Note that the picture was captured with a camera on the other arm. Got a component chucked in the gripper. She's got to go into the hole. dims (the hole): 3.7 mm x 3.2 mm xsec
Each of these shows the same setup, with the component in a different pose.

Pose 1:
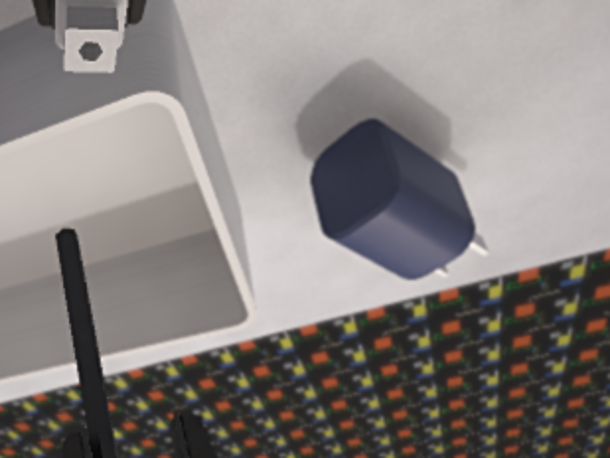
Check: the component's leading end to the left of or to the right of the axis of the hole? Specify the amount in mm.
3.6 mm left
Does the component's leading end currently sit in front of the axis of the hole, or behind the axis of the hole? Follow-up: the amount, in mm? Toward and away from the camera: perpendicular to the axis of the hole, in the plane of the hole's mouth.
4.6 mm behind
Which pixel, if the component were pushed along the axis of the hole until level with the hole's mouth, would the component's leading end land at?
(67, 78)

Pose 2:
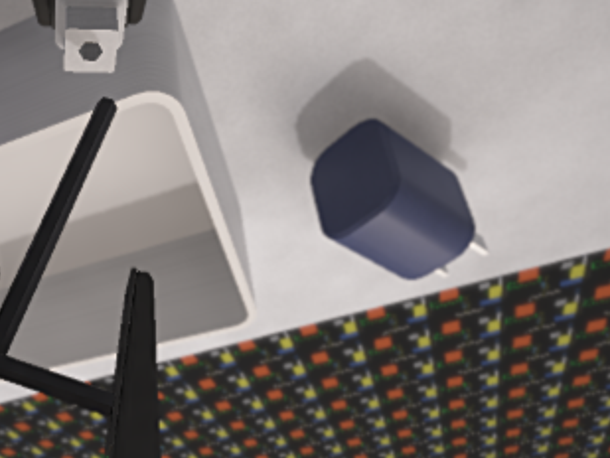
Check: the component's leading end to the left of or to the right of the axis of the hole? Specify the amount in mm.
2.3 mm right
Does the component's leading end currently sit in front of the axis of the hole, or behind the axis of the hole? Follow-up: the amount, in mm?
2.7 mm behind
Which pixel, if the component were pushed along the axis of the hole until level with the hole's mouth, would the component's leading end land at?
(106, 66)

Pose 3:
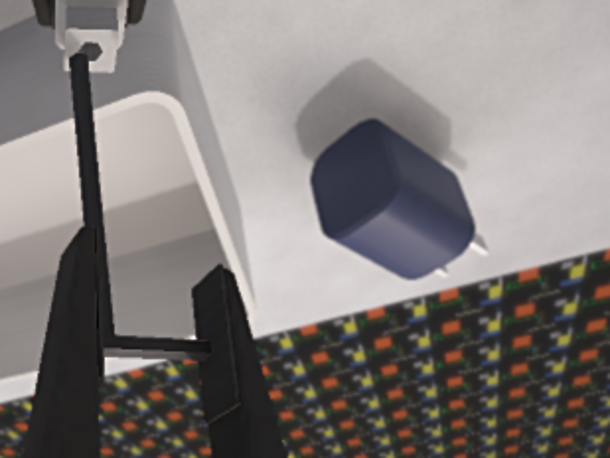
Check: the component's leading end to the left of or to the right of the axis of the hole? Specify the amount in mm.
1.8 mm left
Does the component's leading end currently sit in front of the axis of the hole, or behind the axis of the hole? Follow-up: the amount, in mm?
0.8 mm behind
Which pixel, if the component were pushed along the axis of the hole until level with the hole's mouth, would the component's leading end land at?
(78, 56)

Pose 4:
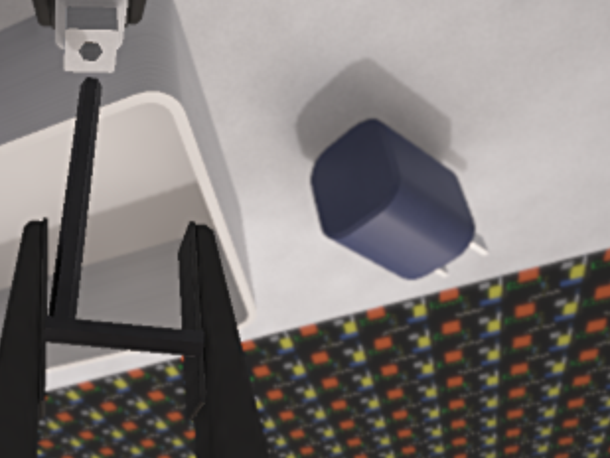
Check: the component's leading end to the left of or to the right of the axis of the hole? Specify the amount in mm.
0.0 mm
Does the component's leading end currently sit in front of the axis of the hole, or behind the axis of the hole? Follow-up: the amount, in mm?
1.3 mm behind
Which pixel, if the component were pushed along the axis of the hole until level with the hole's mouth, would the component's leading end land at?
(91, 59)

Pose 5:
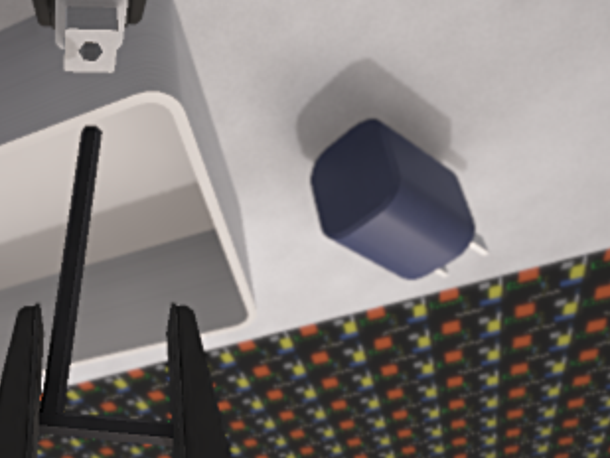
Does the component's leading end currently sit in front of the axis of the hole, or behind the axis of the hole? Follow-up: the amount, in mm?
5.0 mm behind
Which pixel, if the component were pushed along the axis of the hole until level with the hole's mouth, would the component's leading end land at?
(91, 79)

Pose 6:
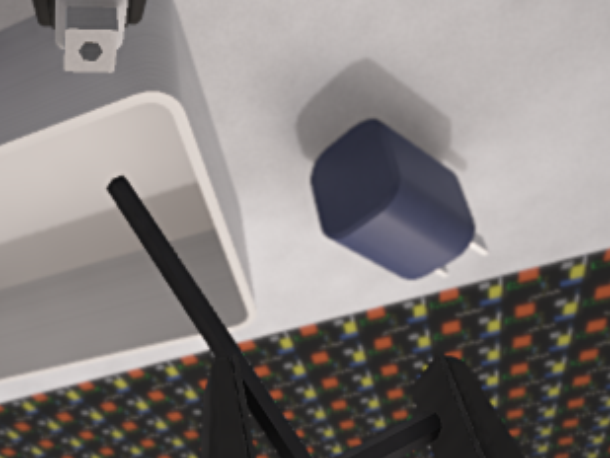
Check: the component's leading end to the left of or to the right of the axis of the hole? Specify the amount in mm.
3.1 mm right
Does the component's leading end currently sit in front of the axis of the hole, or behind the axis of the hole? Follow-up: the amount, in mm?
0.7 mm in front
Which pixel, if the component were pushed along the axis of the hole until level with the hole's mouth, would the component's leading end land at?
(111, 45)
